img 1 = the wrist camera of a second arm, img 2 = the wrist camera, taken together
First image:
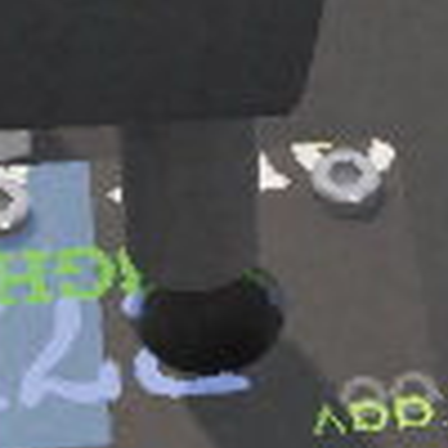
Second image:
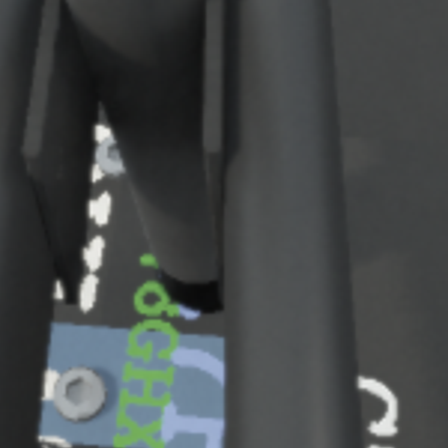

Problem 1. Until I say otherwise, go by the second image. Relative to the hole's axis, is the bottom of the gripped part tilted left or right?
Right
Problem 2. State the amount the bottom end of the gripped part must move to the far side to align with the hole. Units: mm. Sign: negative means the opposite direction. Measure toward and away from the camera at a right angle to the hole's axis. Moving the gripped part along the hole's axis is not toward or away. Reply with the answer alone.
1.2
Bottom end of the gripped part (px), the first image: [192, 239]
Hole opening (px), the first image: [209, 313]
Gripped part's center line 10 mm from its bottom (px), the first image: [189, 162]
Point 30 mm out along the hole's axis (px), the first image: [206, 91]
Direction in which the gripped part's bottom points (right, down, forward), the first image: [-0.04, 0.71, 0.70]
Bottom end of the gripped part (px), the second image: [199, 236]
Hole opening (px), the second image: [209, 262]
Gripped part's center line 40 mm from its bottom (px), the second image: [150, 48]
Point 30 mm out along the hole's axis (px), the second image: [191, 142]
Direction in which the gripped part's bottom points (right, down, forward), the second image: [0.12, 0.58, 0.81]
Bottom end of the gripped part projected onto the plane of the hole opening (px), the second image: [204, 271]
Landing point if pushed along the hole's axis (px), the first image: [193, 310]
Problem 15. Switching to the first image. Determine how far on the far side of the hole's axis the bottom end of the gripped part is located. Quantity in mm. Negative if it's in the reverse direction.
0.3
